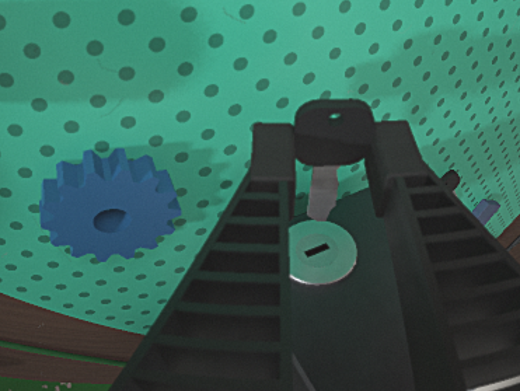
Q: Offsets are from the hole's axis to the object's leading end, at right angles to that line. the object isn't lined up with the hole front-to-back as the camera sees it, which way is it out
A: forward, toward the camera
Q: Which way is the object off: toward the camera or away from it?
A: Toward the camera, 1 mm.
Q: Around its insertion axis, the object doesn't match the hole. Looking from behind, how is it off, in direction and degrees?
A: Clockwise by 25°
